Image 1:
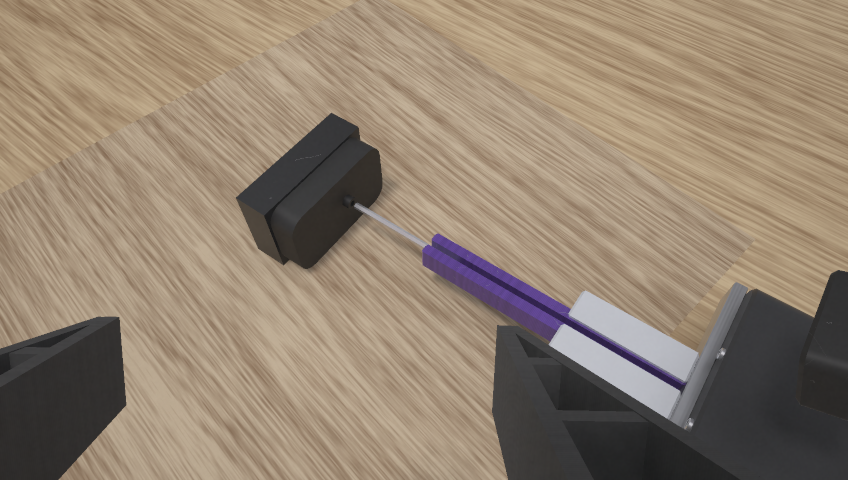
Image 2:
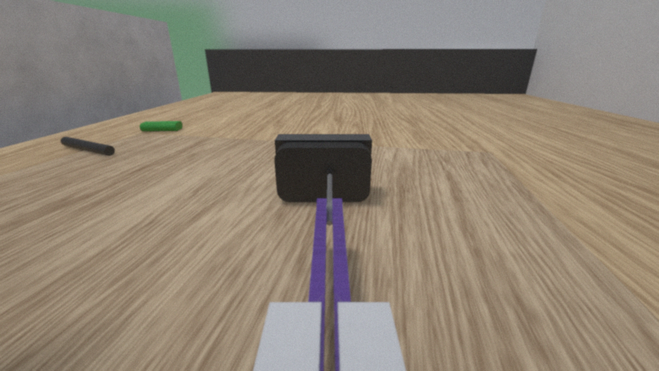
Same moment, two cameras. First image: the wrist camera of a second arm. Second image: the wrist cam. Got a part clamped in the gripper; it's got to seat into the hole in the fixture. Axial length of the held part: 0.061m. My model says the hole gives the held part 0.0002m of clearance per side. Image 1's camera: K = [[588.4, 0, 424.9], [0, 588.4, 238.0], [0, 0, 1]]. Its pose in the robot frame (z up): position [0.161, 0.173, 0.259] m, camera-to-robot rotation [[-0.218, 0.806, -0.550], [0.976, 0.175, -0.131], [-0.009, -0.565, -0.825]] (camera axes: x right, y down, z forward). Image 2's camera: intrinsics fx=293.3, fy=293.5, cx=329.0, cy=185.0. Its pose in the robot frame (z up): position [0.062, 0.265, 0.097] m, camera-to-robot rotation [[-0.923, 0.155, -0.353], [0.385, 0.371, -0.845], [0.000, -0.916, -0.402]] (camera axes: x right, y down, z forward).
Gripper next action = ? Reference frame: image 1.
It's lined up and straight, so push it straight in.
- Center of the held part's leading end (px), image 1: [355, 205]
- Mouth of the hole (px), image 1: [352, 203]
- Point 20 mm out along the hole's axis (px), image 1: [383, 221]
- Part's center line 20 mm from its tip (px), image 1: [387, 223]
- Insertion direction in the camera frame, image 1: [-0.82, -0.47, 0.33]
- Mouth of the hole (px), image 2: [329, 174]
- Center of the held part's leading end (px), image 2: [329, 175]
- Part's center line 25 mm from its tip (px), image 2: [329, 191]
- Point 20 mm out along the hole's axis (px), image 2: [329, 186]
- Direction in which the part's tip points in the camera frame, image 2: [0.00, -0.40, 0.92]
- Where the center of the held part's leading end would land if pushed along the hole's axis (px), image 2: [329, 174]
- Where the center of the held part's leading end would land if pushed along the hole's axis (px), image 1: [352, 203]
